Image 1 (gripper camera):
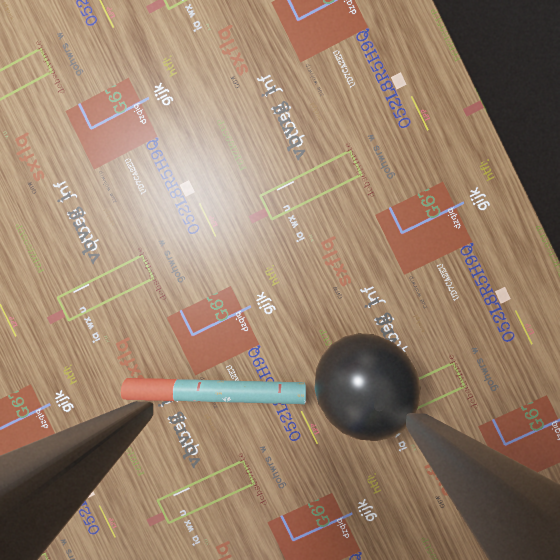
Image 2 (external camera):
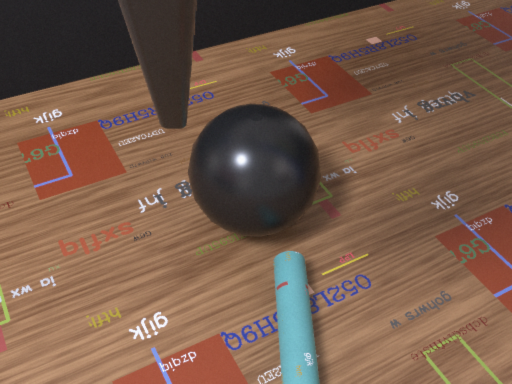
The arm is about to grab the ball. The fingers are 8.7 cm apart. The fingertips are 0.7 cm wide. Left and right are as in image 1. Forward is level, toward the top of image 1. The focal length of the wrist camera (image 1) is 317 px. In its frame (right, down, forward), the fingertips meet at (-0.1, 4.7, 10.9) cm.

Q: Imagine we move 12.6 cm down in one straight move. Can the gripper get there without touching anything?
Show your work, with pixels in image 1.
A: Path of the gripper's tip: (278, 415) to (285, 339)
Height above the table: 14.3 cm to 1.7 cm
After 8.5 cm, a finger hits the ball at (362, 359).
Answer: No
